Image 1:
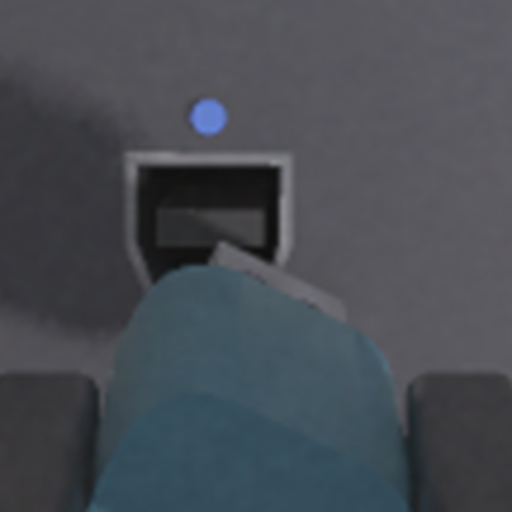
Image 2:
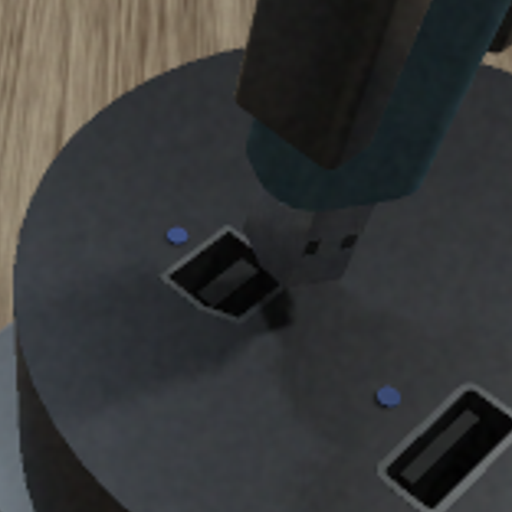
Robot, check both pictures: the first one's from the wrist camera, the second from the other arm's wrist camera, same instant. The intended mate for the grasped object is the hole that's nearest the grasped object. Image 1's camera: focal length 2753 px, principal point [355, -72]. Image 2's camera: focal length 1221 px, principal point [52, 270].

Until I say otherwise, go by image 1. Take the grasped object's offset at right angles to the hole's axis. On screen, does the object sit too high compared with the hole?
No
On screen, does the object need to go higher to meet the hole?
Yes
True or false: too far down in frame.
True
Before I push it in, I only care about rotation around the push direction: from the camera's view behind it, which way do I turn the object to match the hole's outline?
Counterclockwise
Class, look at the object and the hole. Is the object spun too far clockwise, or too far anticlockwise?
clockwise
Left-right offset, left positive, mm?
-3.0 mm
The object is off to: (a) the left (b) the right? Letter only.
b
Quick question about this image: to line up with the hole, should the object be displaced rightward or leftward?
It should be displaced leftward.
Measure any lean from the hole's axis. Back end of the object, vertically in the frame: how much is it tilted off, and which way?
4°, down
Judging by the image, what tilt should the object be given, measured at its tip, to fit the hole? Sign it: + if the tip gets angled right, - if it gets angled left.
4°
